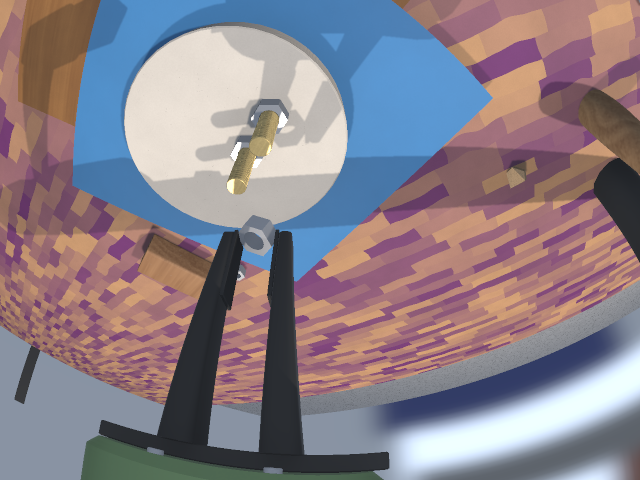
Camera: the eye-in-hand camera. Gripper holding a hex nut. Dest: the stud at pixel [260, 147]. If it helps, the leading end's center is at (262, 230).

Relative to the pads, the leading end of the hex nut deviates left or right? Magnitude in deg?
19 deg right
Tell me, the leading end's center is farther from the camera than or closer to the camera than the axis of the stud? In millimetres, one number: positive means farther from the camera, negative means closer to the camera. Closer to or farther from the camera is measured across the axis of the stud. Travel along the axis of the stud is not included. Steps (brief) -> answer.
Leading end at (262, 230), stud at (260, 147)
Gap along the axis ≈ 9.6 mm
Pushed straight on, it lands at (264, 216)
Its miss has a component of 66.1 px farther from the camera
Scale that way ≈ 1.71 px/mm
Offset = 66.1 / 1.71 = 38.7 mm
Final answer: 38.7
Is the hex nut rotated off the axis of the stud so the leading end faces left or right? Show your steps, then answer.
Leading end at (262, 230)
10 mm back along its center line: (252, 243)
If it were straight, that would be at (259, 245)
The difference has a component of 7.6 px left
At about 2.17 px/mm, that's 7.6 / 2.17 = 3.5 mm
Its back end leans asin(3.5 / 10) = 20° that way, so its leading end points right
Final answer: Right
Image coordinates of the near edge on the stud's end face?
(262, 137)
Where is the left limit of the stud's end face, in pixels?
(248, 144)
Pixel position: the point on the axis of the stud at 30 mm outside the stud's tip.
(246, 191)
